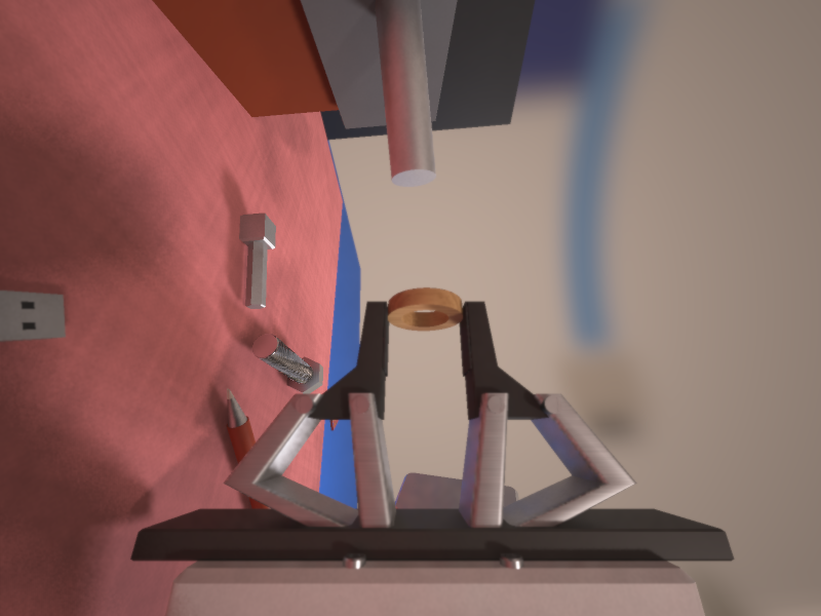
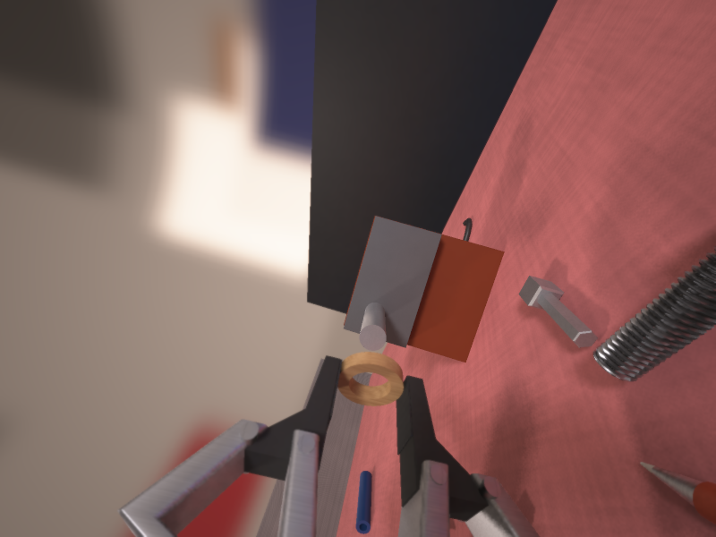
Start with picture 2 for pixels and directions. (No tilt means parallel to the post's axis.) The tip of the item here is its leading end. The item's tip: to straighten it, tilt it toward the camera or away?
Away, by 26°.

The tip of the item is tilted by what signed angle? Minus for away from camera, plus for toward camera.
+26°
